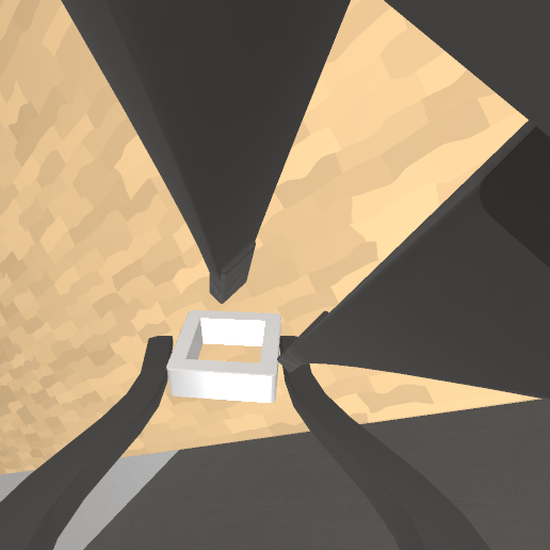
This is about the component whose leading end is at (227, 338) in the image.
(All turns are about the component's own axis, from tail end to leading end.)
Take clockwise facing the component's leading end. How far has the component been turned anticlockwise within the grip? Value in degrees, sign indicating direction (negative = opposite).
-8.5

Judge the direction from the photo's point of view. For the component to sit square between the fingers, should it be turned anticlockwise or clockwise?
anticlockwise

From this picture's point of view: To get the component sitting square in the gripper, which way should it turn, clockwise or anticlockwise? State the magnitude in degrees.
anticlockwise, 8.5 deg

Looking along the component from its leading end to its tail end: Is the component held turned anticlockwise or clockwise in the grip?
clockwise
